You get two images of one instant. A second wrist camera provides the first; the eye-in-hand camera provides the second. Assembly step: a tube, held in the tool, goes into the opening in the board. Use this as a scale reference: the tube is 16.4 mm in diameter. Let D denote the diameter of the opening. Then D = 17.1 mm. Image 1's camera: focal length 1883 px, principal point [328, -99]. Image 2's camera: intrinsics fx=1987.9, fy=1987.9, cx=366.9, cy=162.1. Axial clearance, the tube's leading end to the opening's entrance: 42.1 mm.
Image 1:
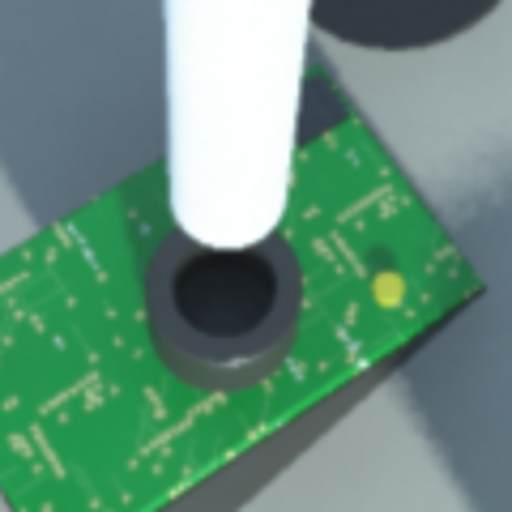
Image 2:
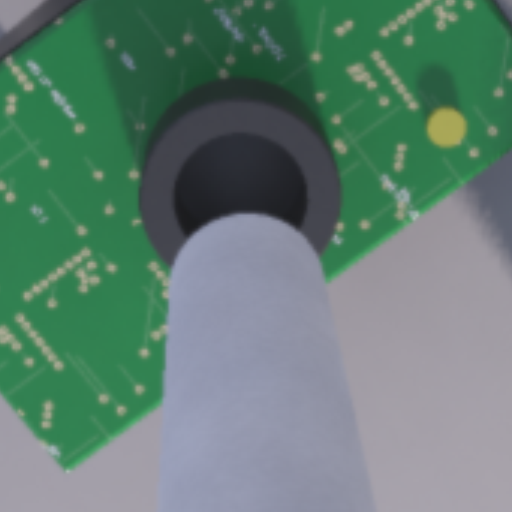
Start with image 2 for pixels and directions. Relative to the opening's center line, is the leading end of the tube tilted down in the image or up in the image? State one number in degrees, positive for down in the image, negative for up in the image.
0

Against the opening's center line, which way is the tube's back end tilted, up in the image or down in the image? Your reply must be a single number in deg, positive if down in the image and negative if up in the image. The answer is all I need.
0

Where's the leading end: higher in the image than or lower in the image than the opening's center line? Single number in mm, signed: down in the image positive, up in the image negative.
0

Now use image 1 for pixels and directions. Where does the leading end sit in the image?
[227, 190]

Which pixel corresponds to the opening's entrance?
[224, 286]

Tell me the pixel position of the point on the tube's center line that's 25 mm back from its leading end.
[231, 121]

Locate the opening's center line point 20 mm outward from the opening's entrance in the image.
[226, 243]

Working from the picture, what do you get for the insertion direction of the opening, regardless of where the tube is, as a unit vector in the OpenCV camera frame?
[-0.06, 0.50, 0.86]

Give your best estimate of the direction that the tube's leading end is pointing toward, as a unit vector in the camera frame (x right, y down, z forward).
[-0.06, 0.49, 0.87]

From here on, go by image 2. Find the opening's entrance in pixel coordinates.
[240, 198]

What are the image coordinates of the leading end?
[247, 289]

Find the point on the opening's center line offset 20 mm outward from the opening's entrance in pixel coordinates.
[243, 237]

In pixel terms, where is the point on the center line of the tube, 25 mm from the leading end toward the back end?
[253, 363]

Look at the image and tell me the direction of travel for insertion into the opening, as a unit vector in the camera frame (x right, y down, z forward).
[-0.08, -0.21, 0.97]

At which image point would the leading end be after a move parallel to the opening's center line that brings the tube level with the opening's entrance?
[240, 198]

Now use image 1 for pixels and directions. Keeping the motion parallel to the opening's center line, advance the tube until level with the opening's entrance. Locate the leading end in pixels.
[224, 286]
